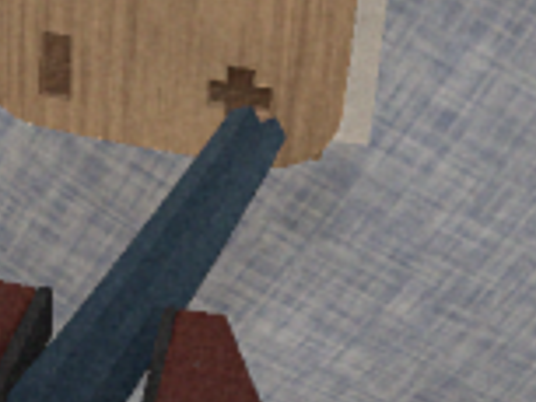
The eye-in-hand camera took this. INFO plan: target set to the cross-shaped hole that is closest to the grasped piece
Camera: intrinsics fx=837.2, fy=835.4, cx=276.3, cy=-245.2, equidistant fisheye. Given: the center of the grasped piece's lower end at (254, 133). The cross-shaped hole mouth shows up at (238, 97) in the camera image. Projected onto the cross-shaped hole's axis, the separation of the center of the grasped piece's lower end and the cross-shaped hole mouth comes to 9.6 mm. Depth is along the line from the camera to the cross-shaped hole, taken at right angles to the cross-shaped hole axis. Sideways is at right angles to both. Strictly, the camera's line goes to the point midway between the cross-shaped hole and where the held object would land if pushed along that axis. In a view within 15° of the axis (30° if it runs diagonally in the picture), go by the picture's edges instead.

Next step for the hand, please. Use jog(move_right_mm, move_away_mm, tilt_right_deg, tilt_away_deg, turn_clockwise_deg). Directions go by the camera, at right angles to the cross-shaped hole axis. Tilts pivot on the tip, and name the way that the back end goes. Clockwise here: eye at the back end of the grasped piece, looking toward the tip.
jog(-5.6, -1.7, 7, -8, 27)
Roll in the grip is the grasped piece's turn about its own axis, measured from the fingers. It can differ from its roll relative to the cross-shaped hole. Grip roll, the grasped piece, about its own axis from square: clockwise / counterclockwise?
counterclockwise
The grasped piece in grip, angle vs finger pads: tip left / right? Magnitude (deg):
15° right
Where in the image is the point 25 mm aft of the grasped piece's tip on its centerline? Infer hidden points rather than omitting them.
(208, 202)
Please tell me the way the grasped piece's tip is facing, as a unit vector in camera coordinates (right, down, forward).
[0.28, -0.08, 0.96]
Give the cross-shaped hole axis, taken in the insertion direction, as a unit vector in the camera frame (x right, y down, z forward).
[0.13, 0.00, 0.99]
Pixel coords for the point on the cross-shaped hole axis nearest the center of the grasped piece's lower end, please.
(230, 116)
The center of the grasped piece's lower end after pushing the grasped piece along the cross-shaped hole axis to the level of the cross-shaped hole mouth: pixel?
(261, 114)
